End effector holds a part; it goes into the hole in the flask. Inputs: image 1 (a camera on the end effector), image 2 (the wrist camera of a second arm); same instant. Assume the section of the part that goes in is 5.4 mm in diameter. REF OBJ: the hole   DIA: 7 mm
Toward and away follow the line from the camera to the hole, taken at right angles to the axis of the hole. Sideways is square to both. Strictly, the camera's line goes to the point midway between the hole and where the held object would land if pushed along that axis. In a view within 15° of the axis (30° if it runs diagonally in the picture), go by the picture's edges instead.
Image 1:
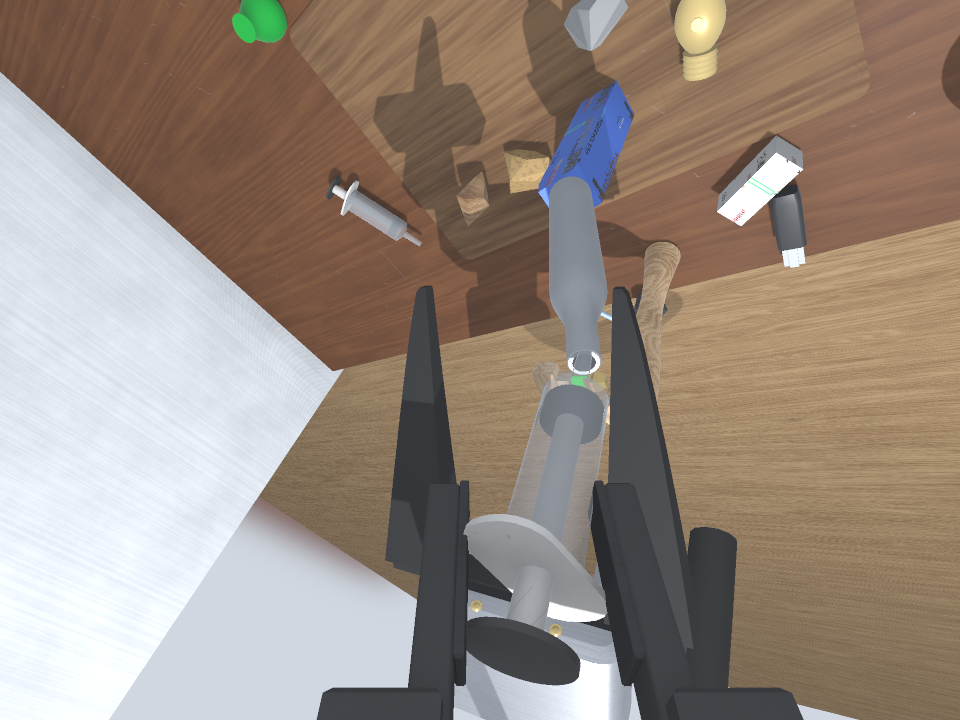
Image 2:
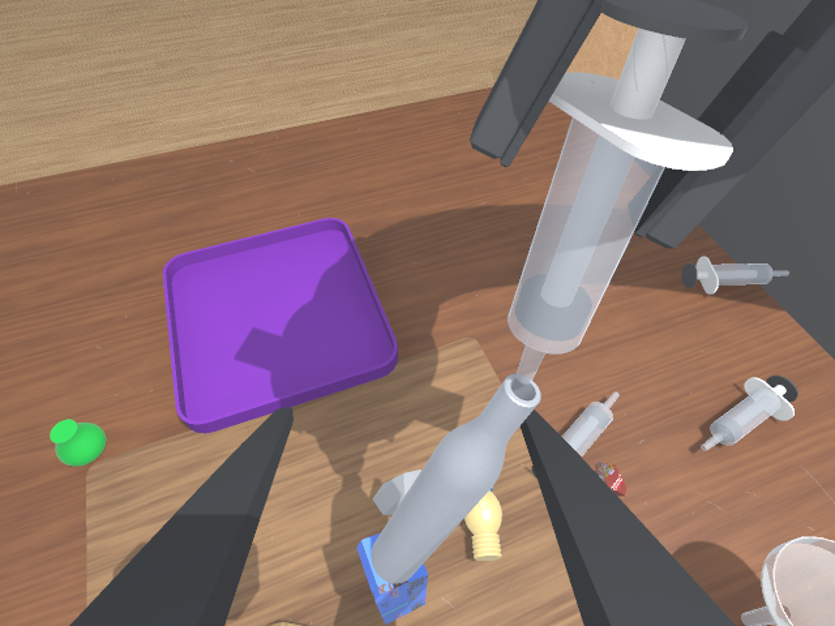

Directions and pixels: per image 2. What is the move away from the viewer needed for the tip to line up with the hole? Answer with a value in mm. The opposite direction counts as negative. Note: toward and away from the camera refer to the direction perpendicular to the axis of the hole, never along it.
-3.1
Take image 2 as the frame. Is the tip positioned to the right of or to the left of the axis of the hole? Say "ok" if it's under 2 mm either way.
ok
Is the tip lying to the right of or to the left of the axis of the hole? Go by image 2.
Left
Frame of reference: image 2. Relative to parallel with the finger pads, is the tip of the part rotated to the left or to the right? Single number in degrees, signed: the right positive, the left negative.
+17
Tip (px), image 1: (584, 355)
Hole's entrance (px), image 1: (584, 362)
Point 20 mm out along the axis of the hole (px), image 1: (588, 410)
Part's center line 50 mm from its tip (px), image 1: (554, 493)
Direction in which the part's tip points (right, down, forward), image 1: [0.29, -0.63, 0.72]
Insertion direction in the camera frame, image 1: [0.10, -0.65, 0.76]
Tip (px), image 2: (524, 377)
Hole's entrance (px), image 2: (523, 389)
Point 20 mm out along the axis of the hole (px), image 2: (561, 339)
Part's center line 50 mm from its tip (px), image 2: (590, 212)
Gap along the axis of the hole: 0.6 mm
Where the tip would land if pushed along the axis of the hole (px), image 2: (523, 378)
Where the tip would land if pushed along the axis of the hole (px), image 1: (584, 354)
